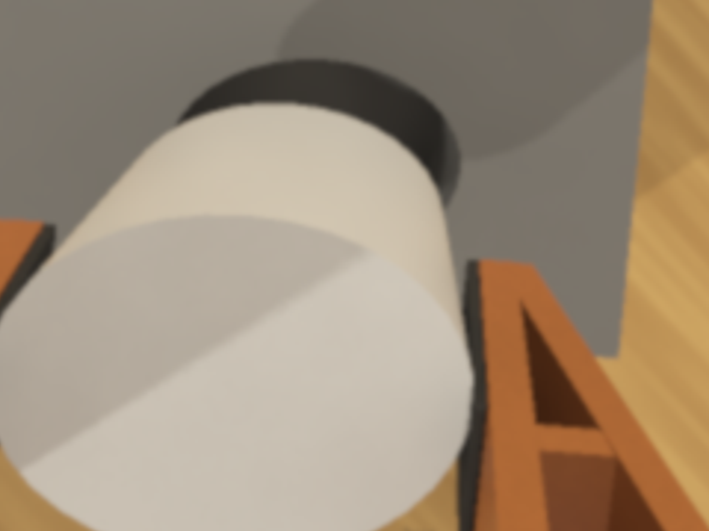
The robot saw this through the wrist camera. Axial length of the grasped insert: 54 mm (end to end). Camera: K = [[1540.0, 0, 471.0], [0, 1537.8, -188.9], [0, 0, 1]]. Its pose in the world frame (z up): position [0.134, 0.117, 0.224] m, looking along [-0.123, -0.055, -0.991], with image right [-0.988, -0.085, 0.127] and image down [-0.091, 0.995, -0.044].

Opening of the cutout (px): [315, 161]
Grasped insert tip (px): [281, 218]
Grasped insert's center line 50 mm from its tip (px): [235, 370]
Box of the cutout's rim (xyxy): [168, 59, 460, 263]
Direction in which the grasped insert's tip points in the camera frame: [-0.06, 0.05, 1.00]
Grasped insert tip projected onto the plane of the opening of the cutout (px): [281, 172]
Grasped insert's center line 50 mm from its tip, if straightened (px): [280, 420]
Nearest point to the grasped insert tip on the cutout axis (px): [319, 206]
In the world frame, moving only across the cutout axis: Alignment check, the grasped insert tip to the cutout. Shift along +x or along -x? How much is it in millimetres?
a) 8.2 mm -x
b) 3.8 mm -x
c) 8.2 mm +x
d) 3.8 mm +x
b
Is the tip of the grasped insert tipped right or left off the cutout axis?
Right
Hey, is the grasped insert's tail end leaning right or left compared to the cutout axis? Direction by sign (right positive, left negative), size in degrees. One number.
-3.6
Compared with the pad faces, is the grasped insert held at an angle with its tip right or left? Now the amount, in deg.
Left, 0.9°
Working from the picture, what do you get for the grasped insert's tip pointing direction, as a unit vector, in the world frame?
[-0.07, 0.00, -1.00]
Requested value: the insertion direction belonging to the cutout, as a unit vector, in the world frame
[0.00, -0.07, -1.00]
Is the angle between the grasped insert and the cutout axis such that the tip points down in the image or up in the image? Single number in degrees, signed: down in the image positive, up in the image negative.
4.3
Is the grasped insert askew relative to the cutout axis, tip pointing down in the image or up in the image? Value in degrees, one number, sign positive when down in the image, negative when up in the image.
4.3
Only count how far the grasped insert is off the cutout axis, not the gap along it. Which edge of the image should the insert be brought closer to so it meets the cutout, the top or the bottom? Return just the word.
top
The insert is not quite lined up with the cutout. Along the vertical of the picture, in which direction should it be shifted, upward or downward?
Upward
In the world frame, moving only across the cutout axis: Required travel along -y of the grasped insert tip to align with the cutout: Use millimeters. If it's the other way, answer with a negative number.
1.5
